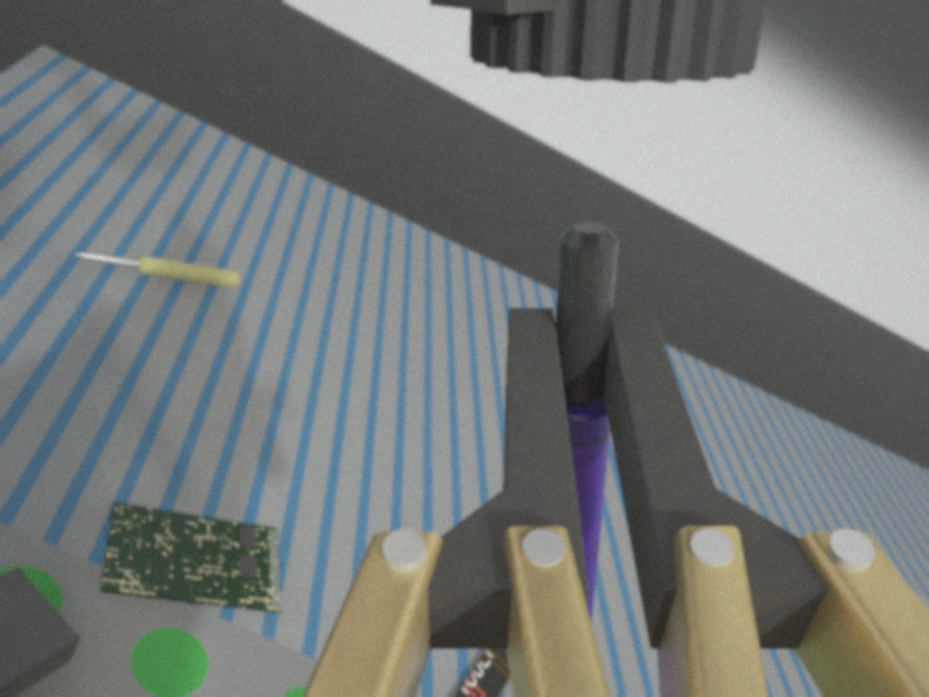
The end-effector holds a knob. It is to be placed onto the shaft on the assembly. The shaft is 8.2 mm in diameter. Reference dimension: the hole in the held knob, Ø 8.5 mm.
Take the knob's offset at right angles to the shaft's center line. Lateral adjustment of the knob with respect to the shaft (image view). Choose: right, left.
Left
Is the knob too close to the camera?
Yes.
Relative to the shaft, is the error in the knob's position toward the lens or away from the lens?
Toward the lens
